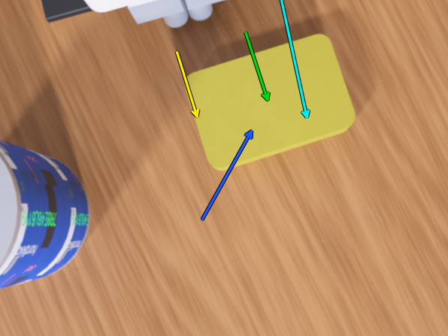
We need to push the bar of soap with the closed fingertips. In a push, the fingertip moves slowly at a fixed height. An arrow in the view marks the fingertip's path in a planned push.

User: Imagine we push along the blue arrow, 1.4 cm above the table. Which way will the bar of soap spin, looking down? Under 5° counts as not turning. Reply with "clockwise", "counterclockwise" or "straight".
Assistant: clockwise
